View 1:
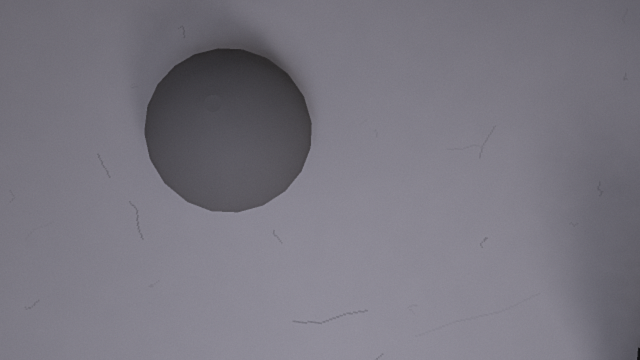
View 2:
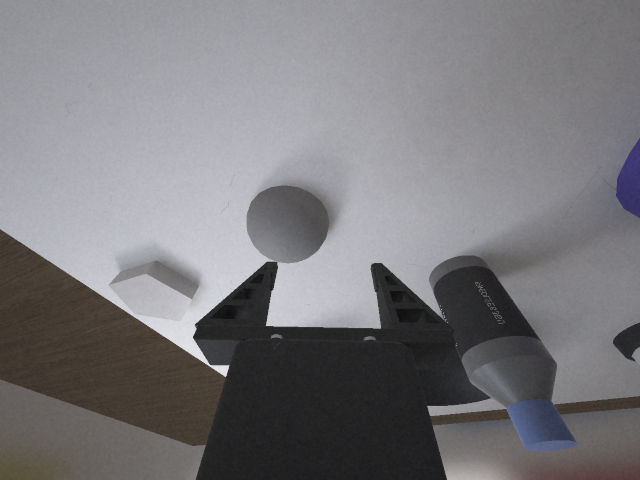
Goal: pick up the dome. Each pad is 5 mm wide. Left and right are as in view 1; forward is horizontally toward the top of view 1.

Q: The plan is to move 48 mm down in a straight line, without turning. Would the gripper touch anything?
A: No.
